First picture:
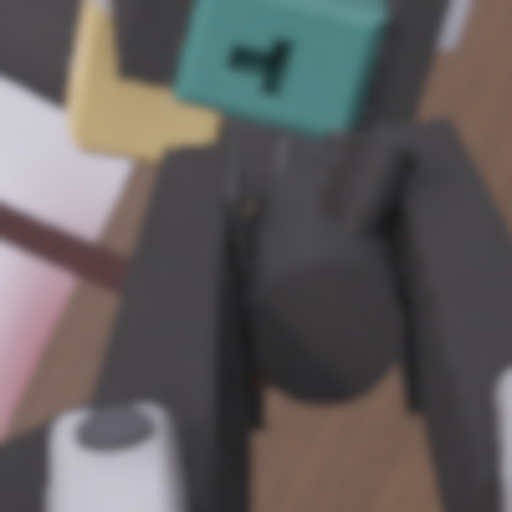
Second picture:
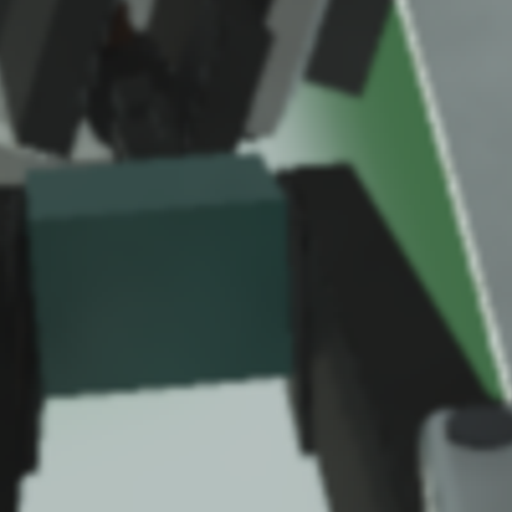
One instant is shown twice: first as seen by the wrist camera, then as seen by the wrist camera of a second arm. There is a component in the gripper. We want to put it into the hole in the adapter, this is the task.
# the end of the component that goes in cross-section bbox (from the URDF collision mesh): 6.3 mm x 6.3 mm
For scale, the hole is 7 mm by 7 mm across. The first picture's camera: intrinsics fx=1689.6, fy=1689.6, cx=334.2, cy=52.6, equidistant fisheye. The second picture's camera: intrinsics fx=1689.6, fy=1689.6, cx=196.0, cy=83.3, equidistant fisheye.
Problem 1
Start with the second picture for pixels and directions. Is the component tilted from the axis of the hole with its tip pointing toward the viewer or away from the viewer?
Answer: toward
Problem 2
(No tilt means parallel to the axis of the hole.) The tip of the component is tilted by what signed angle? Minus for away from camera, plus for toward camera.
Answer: +2°
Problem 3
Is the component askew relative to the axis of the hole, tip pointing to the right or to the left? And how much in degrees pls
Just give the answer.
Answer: 1 degree right
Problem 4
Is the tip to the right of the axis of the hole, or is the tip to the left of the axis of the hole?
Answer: right
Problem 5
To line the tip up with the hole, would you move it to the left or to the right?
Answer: left
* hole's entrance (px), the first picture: [259, 65]
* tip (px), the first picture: [309, 149]
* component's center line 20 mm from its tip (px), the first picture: [315, 216]
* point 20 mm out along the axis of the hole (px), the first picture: [261, 119]
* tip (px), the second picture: [152, 153]
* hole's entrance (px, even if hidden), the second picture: [124, 233]
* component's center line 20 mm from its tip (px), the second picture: [136, 112]
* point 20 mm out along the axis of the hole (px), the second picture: [110, 172]
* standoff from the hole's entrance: 25.8 mm
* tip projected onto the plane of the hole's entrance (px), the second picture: [176, 229]
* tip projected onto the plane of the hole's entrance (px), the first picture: [300, 75]
